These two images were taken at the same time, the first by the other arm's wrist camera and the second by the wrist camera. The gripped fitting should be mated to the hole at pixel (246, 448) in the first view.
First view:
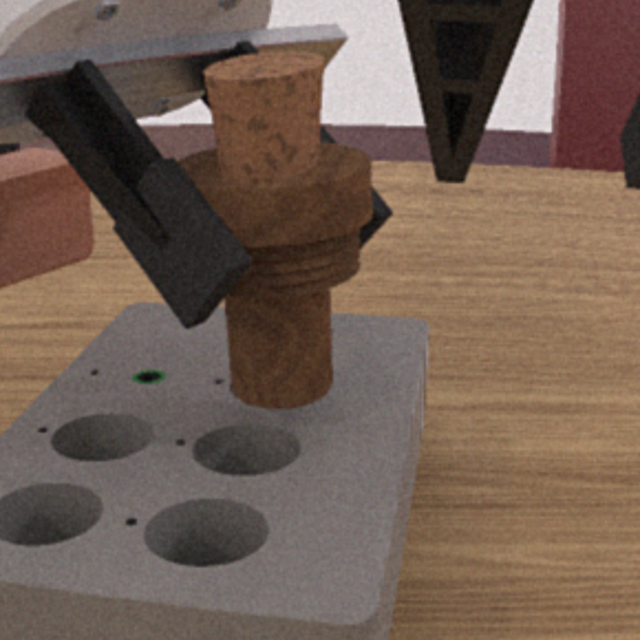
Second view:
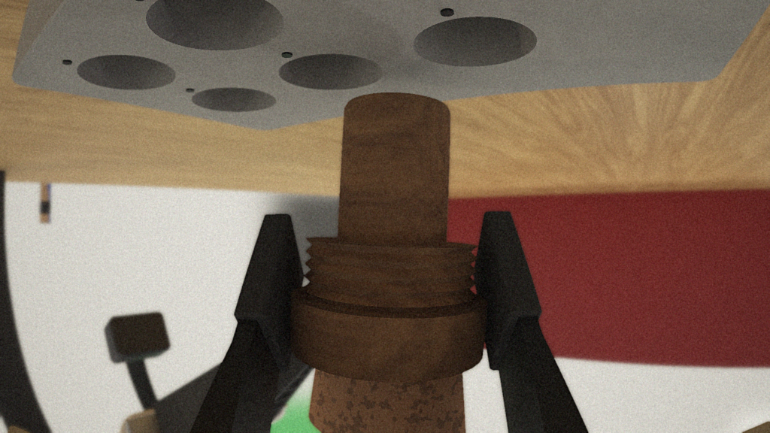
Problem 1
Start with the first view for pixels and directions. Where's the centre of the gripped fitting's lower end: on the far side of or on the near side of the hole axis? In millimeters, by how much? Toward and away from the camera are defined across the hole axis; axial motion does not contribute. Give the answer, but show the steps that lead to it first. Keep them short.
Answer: The first view: tip at (282, 386), hole at (246, 448)
The second view: tip at (397, 107), hole at (331, 73)
Let g be the gap along the axis, d the offset away from the first view's camera, and s the offset to the right in the first view
s ≈ 7.6 mm
In the first view it looks 12.6 mm out along the axis: 0.88 g + 0.47 d - 0.01 s = 12.6
In the second view it looks 6.5 mm out along the axis: 0.94 g - 0.26 d + 0.22 s = 6.5
Solving: g = 8.3 mm, d = 11.4 mm
So: Far side, 11.4 mm

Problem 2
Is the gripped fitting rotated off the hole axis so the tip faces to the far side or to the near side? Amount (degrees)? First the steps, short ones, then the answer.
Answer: If it were straight, the gripped fitting would be seen about 66° from end-on
It's seen about 63° from end-on
Its tail end leans 66 - 63 = 3° to the near side, so its tip points to the far side
So: Far side, 3 degrees

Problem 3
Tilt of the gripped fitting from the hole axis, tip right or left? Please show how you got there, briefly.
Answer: Tip at (282, 386)
50 mm back along its center line: (269, 149)
If it were straight, that would be at (280, 147)
The difference has a component of 10.7 px left
At about 5.3 px/mm, that's 10.7 / 5.3 = 2.0 mm
Its tail end leans asin(2.0 / 50) = 2° that way, so its tip points right
So: Right
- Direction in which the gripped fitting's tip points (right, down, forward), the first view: [0.03, 0.88, 0.48]
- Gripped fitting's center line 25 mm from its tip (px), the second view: (392, 234)
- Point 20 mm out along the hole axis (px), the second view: (330, 168)
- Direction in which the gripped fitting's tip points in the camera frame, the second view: [0.04, -1.00, 0.01]
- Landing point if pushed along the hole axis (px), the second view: (396, 69)
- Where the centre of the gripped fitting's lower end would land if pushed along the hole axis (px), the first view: (282, 422)
